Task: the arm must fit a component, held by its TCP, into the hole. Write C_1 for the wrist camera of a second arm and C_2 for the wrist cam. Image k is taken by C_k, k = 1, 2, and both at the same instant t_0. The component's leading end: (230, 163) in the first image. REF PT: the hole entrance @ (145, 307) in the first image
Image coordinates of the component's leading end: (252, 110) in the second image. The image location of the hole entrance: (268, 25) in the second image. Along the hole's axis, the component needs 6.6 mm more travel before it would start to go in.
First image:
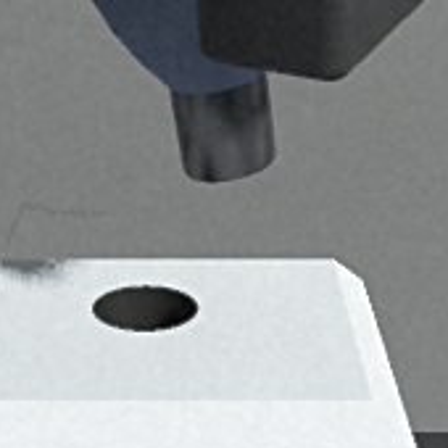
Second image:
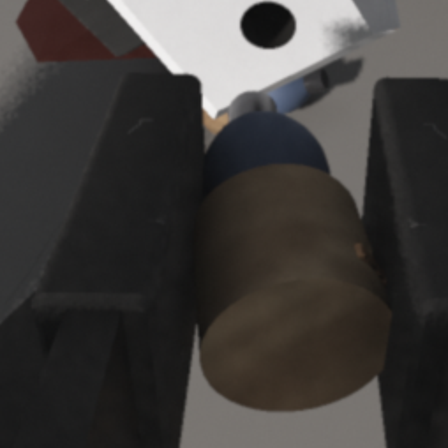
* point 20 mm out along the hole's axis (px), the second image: (263, 149)
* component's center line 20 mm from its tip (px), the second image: (276, 230)
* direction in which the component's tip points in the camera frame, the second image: [-0.14, -0.62, 0.77]
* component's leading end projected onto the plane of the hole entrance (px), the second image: (254, 74)
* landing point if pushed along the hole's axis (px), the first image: (225, 274)
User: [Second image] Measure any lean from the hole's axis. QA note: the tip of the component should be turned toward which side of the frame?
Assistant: Right
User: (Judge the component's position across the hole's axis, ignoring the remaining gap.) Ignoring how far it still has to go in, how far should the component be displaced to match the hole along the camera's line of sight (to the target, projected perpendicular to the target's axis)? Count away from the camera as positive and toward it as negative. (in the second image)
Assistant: -7 mm
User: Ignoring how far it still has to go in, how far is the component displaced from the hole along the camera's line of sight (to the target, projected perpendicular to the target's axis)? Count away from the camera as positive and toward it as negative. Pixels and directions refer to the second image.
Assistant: +7 mm
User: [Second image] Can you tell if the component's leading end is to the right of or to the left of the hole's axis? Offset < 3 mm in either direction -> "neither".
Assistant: neither
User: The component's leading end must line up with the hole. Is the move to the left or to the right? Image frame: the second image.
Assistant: right
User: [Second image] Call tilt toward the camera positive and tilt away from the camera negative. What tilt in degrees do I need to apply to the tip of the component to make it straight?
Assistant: +8°
